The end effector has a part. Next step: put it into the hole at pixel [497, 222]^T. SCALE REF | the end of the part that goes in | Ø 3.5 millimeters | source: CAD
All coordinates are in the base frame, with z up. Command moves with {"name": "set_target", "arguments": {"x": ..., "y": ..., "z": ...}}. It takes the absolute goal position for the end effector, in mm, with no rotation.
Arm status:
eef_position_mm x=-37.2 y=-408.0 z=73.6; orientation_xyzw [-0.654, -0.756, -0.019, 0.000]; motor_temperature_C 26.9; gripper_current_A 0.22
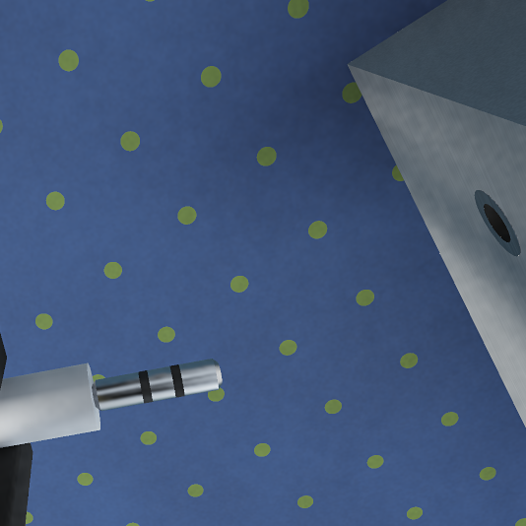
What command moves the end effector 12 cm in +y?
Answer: {"name": "set_target", "arguments": {"x": -37.2, "y": -288.0, "z": 73.6}}
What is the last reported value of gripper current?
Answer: 0.22 A
